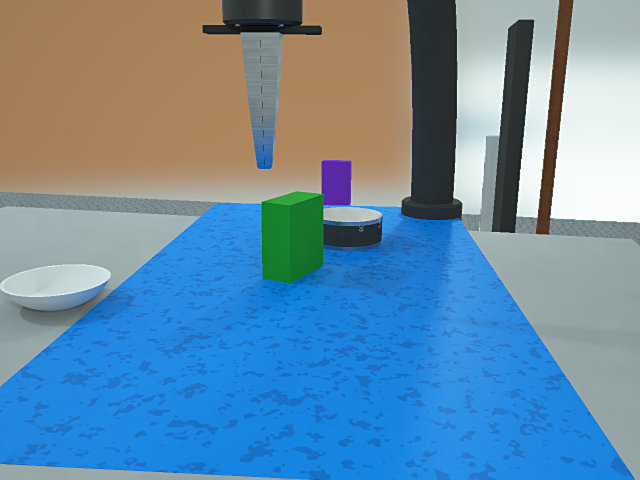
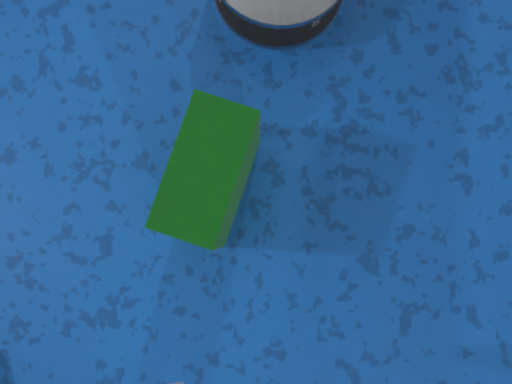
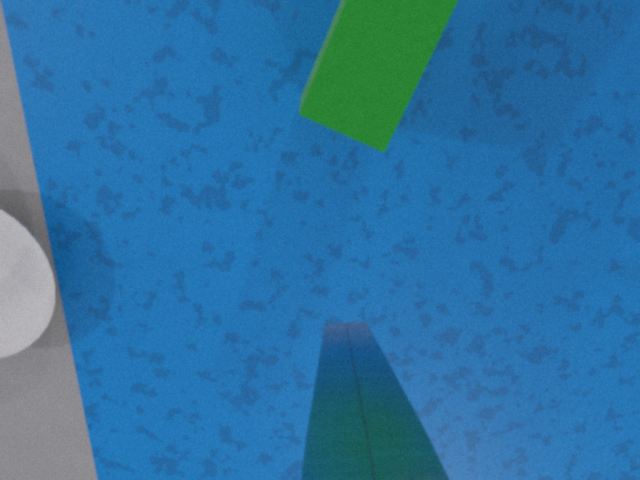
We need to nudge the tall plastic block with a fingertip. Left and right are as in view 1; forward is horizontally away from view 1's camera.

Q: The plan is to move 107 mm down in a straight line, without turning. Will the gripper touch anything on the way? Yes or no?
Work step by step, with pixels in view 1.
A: Path of the gripper's tip: (264, 168) to (266, 286)
Height above the table: 120 mm to 13 mm
Nothing is in the way.
Answer: No
